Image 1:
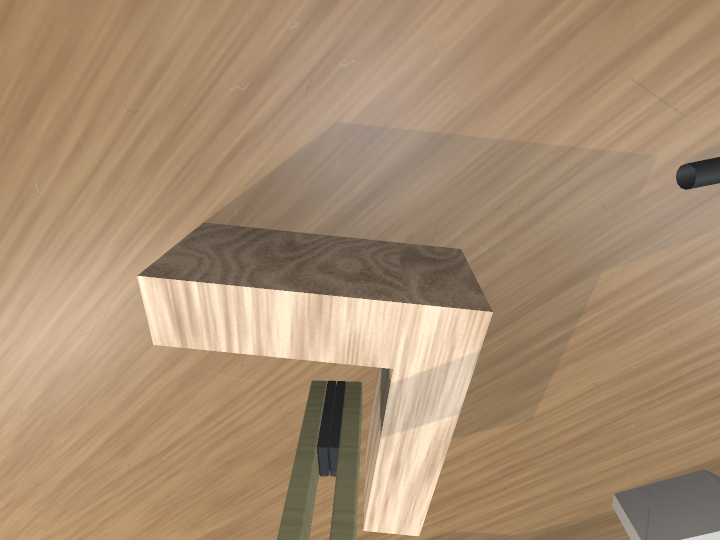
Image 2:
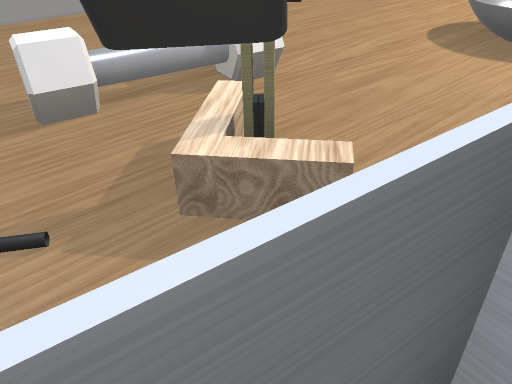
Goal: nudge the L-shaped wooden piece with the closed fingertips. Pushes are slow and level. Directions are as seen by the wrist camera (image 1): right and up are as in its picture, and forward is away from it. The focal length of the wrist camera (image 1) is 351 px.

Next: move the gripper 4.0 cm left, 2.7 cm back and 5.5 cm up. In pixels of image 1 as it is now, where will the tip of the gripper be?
(142, 179)

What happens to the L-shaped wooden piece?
It slides, and turns clockwise by about 25° (seen from above).

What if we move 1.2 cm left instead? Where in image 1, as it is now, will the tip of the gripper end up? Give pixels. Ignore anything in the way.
(295, 393)
